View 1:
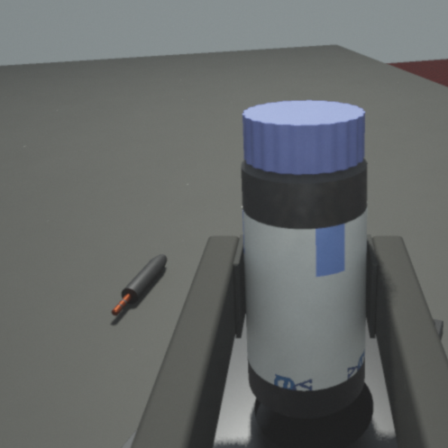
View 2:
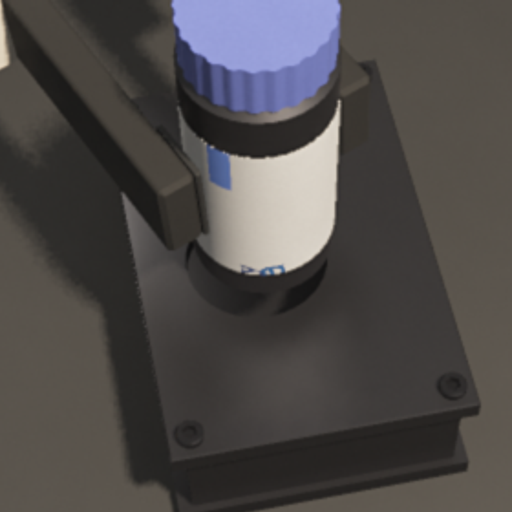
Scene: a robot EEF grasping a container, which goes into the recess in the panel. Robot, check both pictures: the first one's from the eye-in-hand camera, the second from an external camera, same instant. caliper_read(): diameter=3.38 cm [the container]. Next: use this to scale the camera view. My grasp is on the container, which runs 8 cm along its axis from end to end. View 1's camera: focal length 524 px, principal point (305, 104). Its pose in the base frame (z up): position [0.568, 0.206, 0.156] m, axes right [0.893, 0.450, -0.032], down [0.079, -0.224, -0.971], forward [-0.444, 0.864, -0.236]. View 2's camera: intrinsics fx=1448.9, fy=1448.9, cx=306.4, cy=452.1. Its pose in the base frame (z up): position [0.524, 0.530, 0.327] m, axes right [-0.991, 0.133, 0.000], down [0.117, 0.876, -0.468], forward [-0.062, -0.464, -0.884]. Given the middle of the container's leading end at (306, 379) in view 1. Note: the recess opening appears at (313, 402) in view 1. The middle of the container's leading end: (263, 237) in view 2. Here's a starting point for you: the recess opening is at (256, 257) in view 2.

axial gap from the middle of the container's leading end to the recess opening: 8 mm
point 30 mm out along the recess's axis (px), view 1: (310, 312)
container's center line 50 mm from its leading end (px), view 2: (259, 105)
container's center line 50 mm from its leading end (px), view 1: (304, 217)
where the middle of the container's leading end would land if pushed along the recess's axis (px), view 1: (307, 401)

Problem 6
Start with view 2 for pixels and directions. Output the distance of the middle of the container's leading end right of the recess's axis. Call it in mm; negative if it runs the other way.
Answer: 2

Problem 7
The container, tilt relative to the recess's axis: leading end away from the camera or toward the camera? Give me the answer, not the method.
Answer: away

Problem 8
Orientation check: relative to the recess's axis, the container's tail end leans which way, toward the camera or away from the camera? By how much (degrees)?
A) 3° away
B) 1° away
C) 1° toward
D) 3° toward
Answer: D
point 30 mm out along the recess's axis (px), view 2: (252, 180)
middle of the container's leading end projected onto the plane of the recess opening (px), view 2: (264, 255)

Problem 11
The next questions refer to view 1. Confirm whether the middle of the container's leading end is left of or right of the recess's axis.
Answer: left

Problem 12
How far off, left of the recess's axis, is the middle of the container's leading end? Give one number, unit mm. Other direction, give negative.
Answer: 2
